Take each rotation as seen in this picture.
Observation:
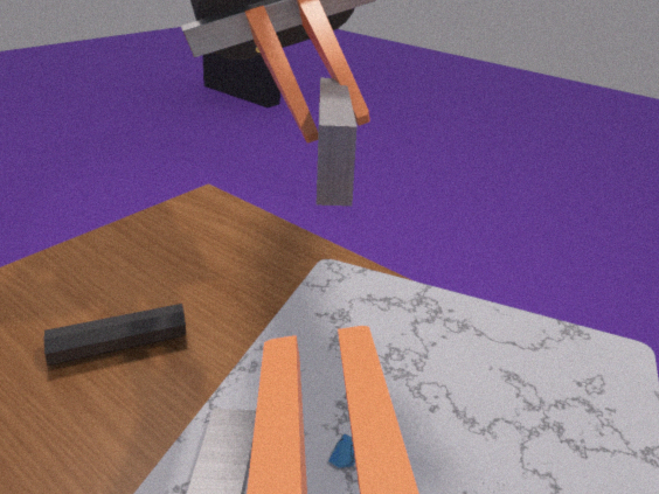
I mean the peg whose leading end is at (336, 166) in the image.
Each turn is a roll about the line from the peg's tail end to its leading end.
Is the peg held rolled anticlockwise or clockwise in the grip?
Clockwise
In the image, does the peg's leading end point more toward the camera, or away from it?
Toward
